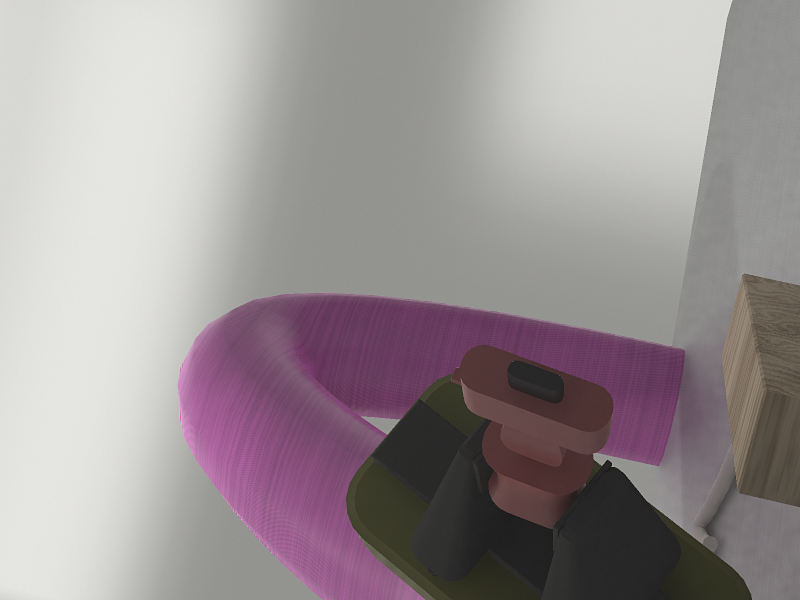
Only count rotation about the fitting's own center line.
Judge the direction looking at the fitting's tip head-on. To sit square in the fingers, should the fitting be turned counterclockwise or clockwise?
clockwise
